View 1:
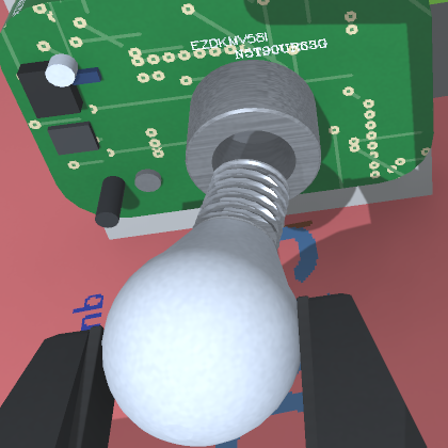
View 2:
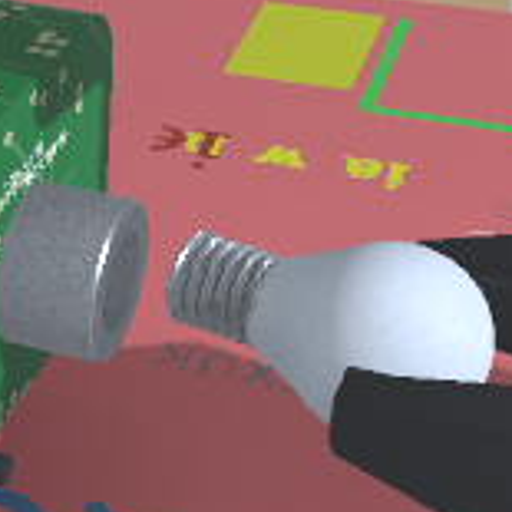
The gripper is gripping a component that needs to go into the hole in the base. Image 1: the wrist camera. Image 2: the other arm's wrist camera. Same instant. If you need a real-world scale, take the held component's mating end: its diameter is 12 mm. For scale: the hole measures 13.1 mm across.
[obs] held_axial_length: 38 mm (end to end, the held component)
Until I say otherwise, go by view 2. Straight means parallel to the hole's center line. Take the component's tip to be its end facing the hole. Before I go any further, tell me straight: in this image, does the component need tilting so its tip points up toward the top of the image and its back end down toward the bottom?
No
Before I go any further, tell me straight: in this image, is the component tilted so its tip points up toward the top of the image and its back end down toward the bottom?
Yes
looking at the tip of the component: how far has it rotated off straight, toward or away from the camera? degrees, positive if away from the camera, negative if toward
+11°
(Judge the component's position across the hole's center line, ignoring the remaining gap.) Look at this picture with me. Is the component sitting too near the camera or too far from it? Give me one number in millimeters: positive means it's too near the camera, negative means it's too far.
+2 mm
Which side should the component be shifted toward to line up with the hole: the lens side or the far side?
the far side
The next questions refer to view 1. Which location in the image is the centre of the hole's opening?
(254, 162)
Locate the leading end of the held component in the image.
(251, 186)
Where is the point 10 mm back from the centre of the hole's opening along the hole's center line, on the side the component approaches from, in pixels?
(254, 208)
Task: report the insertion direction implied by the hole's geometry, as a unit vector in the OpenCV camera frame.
[-0.12, -0.63, 0.76]
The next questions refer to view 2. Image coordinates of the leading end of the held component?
(188, 275)
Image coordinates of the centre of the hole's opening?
(121, 282)
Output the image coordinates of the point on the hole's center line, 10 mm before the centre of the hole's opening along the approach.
(198, 299)
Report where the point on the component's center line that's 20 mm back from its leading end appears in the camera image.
(337, 325)
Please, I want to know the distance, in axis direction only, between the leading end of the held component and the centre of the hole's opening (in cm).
0.9
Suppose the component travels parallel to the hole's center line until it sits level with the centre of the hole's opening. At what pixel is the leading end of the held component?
(122, 261)
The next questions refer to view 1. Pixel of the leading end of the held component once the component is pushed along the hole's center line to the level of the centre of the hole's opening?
(251, 148)
